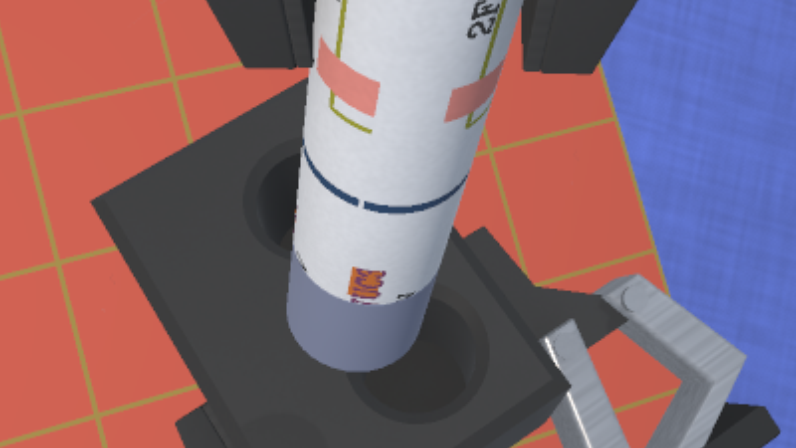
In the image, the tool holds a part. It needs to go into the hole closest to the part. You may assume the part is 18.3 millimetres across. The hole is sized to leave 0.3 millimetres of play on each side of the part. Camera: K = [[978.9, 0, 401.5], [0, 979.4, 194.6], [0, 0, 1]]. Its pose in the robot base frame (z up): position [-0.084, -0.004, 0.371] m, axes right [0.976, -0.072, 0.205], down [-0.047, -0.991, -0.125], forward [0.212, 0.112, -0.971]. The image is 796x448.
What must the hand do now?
Tilt the part's tail end 8° left and 14° down in the image, pivoting on its tip. Move the part 9 mm right. Then guide it straight in.
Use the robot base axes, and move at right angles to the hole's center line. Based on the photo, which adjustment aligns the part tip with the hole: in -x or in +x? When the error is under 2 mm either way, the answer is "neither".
+x
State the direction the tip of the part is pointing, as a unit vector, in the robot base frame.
[0.00, -0.50, -0.87]
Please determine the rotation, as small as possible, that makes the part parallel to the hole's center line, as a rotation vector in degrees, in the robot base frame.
[13, -9, 5]
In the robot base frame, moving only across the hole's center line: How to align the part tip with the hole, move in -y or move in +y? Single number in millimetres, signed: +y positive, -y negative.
0
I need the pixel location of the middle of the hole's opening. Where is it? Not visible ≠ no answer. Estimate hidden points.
(416, 349)
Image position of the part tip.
(354, 311)
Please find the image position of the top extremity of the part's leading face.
(353, 255)
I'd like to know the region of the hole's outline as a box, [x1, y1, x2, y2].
[355, 291, 476, 410]
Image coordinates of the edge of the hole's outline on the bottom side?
(416, 410)
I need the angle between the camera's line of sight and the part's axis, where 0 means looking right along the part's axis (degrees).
31
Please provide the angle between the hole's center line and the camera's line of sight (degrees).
14
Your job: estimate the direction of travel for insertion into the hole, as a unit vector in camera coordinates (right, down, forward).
[0.01, 0.39, 0.92]
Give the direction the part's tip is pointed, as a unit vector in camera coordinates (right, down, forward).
[-0.14, 0.60, 0.79]
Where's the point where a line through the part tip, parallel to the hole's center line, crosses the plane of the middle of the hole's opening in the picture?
(361, 350)
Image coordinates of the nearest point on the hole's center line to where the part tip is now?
(417, 310)
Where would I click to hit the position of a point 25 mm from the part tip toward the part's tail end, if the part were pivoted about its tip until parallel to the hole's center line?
(343, 248)
